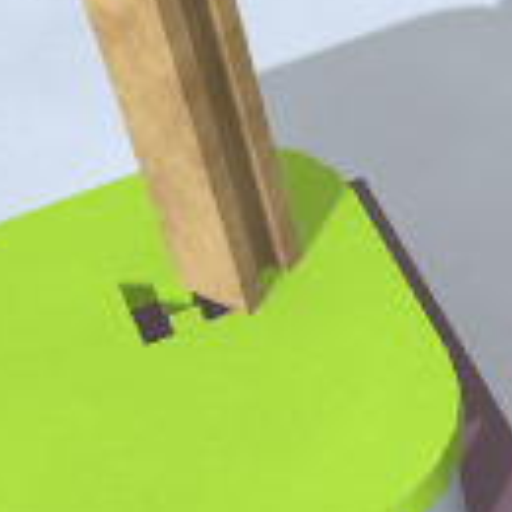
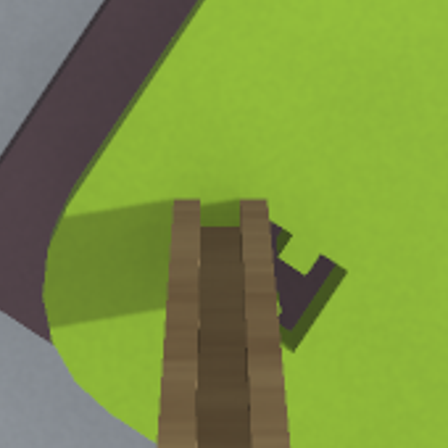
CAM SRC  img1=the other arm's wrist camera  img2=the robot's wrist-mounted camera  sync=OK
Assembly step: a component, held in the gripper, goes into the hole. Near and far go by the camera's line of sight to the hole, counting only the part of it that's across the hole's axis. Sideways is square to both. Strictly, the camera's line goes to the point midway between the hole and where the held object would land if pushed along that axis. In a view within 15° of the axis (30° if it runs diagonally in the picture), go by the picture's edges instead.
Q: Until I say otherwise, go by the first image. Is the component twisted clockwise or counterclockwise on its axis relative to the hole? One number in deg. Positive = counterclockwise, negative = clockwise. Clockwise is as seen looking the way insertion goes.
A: 34
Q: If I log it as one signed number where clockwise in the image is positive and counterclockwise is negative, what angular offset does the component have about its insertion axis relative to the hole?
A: -34°
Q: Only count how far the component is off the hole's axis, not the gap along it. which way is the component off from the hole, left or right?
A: right
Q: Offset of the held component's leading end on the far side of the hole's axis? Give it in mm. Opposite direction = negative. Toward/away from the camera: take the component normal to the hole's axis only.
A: 0.5
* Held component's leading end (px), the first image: x=241, y=271
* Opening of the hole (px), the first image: x=176, y=296
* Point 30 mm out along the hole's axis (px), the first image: x=88, y=37
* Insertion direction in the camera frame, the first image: [0.04, 0.67, 0.74]
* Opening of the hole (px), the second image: x=279, y=285
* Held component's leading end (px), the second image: x=220, y=245
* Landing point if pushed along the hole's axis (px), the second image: x=220, y=245
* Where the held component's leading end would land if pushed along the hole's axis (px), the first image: x=241, y=272
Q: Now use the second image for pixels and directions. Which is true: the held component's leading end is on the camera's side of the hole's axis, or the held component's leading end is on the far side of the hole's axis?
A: Camera's side
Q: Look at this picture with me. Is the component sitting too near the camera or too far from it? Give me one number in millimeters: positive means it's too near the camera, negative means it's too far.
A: +3.7 mm
